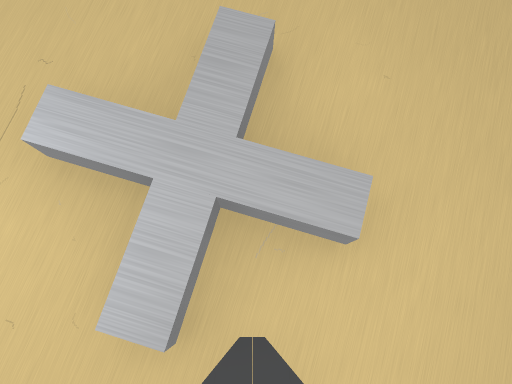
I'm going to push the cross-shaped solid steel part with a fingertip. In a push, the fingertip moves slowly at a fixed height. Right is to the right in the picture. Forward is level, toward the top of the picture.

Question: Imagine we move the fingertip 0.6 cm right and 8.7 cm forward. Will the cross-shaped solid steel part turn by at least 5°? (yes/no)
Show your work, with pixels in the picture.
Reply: The push goes from (252, 352) to (266, 130).
In the picture, it goes mostly up.
The center of mass is at (199, 165). Projected to the push's height, it's at (197, 161).
The push's line passes right of the center of mass.
Pushing up, right of the center of mass, turns it counterclockwise.
Answer: yes
